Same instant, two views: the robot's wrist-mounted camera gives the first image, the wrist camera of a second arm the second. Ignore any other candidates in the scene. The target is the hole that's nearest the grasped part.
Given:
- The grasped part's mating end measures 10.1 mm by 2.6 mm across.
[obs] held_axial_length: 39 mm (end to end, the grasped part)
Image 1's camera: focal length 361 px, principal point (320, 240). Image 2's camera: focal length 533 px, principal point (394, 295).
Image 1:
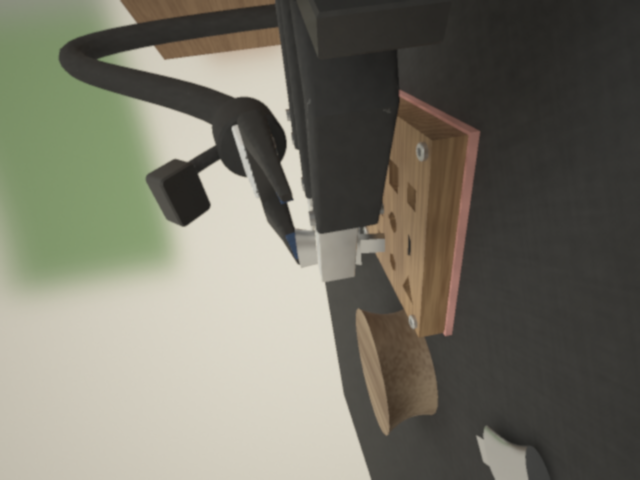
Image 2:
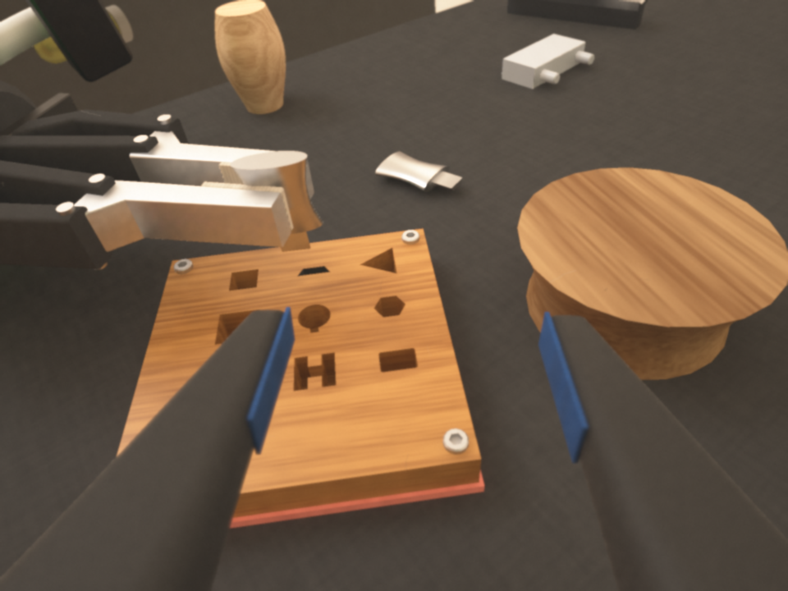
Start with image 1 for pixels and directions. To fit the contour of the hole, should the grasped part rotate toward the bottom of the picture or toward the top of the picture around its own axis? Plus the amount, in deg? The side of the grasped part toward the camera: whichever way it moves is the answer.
Up, 2°
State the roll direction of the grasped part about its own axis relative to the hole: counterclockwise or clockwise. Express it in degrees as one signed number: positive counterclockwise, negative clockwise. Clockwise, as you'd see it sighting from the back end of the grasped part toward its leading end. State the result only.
-2
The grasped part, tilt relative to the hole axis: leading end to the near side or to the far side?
Near side
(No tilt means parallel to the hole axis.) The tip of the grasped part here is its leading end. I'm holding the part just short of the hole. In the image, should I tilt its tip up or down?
Up
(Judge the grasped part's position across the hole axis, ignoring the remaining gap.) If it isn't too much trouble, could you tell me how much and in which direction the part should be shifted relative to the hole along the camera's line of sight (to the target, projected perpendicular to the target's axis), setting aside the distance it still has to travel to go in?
2 mm away from the camera
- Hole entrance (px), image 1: (409, 246)
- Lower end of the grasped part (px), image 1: (384, 243)
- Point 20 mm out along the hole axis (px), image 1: (367, 254)
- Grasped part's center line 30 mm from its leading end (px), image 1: (318, 247)
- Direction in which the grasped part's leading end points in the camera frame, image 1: [0.99, -0.06, -0.08]
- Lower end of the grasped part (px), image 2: (296, 247)
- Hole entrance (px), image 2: (313, 270)
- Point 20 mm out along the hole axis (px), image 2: (303, 226)
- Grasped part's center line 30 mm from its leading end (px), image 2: (276, 183)
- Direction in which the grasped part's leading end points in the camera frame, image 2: [0.06, 0.57, 0.82]
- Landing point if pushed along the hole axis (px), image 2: (303, 272)
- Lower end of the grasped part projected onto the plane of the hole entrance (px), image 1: (409, 239)
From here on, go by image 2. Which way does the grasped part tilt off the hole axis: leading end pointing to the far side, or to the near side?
Far side
